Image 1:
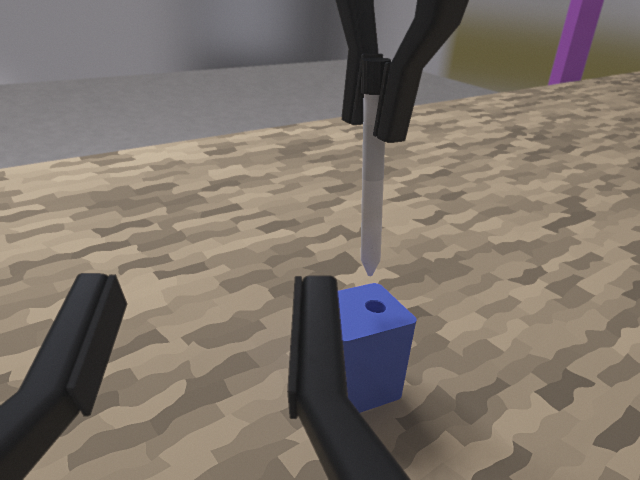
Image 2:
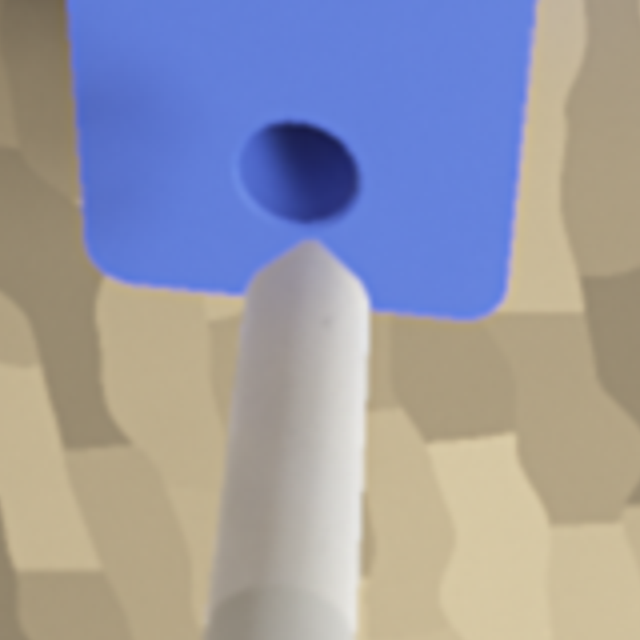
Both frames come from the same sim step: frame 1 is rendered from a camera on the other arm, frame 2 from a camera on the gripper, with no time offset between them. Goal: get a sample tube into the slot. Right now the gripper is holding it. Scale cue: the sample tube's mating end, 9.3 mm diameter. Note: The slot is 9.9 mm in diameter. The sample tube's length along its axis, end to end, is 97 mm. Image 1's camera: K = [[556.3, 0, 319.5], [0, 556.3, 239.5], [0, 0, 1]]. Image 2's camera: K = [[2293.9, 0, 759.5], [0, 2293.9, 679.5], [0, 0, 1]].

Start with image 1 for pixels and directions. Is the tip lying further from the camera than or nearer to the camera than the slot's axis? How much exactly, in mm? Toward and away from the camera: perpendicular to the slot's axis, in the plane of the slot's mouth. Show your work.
Image 1: tip at [370, 275], slot at [375, 306]
Image 2: tip at [311, 252], slot at [297, 176]
Let g be the gap along the axis, d the offset away from image 1's camera, and s the offset to the right in image 1
s ≈ -4.9 mm
In image 1 it looks 13.9 mm out along the axis: 0.83 g + 0.56 d + 0.01 s = 13.9
In image 2 it looks 2.3 mm across the axis (right is positive): 0.9 d - 0.43 s = 2.3
Solving: g = 16.7 mm, d = 0.2 mm
Answer: 0.2 mm further

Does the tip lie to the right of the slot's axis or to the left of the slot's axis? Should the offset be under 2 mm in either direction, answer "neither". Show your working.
Tip at [370, 275], slot at [375, 306]
Gap along the axis ≈ 16.6 mm
Pushed straight in, it lands at [366, 304]
Its miss has a component of 10.1 px to the left
Scale that way ≈ 2.09 px/mm
Offset = 10.1 / 2.09 = 4.8 mm
Answer: Left

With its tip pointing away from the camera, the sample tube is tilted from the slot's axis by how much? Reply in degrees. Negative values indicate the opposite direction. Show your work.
If it were straight, the sample tube would be seen about 59° from end-on
It's seen about 61° from end-on
Its tail end leans 61 - 59 = 2° further from the camera, so its tip points nearer to the camera
Answer: -2
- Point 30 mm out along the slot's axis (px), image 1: [384, 252]
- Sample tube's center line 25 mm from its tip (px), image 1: [371, 226]
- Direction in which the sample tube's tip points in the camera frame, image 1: [0.01, 0.90, 0.43]
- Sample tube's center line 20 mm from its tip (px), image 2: [299, 394]
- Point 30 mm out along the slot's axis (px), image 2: [247, 389]
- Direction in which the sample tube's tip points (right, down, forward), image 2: [-0.11, -0.65, 0.75]
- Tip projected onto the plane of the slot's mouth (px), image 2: [335, 141]

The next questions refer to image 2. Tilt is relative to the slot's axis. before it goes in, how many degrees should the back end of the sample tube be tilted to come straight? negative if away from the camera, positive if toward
-4°
